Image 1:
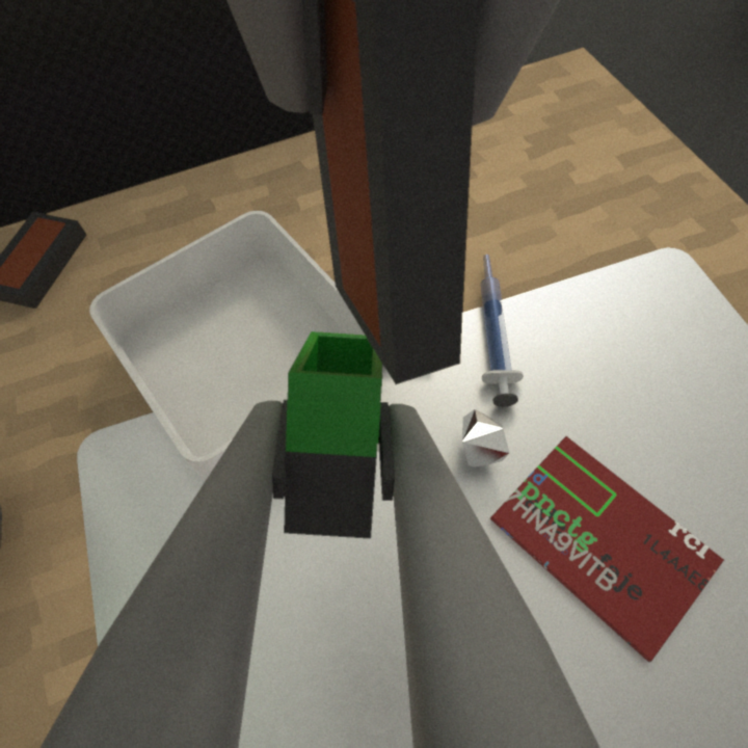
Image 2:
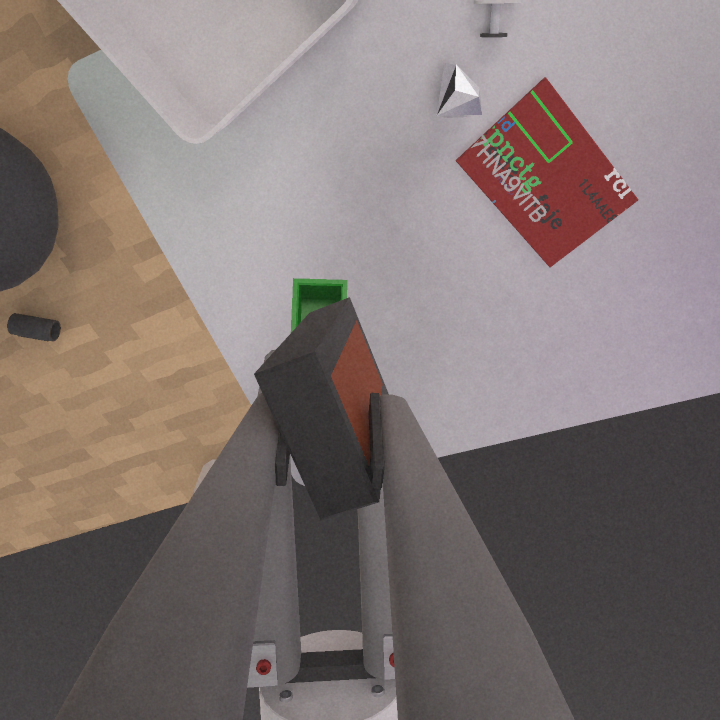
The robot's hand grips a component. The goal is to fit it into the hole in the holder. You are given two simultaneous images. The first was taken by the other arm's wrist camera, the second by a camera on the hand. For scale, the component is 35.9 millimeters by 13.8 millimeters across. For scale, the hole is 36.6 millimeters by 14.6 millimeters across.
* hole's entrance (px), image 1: (341, 351)
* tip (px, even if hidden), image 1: (392, 325)
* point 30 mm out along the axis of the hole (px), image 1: (348, 218)
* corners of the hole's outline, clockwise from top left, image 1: (318, 333), (373, 337), (371, 374), (300, 370)
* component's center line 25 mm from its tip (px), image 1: (387, 220)
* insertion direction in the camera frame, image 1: [-0.07, 0.96, 0.27]
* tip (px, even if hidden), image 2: (351, 355)
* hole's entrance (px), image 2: (318, 335)
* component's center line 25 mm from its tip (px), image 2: (341, 379)
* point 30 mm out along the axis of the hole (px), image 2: (315, 309)
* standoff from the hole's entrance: 9 mm
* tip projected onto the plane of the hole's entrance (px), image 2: (350, 361)
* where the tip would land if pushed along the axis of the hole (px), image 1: (389, 363)
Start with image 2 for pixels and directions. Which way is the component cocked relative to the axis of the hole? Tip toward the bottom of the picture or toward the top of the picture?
up
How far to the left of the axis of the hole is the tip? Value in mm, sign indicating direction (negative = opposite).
-11
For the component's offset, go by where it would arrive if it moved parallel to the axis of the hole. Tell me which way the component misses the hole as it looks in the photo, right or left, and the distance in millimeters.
Right, 11 millimeters
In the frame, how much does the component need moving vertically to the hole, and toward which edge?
9 mm, toward the top edge
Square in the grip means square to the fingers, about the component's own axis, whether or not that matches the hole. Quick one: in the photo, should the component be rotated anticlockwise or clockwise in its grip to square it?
It should be rotated clockwise in its grip.
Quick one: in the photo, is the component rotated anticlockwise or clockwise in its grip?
It's rotated anticlockwise in its grip.
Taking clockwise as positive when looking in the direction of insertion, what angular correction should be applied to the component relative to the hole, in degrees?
22°
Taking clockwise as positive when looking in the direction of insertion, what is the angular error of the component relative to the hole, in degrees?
-22°
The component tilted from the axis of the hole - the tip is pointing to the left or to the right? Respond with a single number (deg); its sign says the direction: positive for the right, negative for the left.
+7
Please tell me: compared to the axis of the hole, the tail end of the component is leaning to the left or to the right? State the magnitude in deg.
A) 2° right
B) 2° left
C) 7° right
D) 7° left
D
